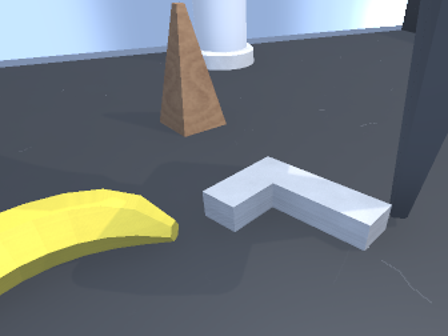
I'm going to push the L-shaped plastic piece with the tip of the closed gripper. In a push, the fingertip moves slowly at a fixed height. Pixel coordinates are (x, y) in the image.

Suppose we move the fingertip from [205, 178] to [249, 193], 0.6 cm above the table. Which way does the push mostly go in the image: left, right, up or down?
right

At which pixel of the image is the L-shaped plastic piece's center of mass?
[291, 198]

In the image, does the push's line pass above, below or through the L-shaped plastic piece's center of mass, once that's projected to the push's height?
Through it

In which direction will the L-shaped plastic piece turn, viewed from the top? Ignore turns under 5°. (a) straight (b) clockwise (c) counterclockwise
a
